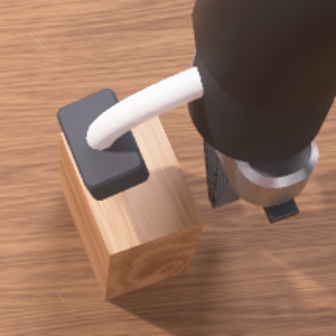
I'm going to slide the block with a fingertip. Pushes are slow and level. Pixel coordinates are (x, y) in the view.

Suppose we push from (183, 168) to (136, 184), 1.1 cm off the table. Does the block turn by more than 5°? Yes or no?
Yes
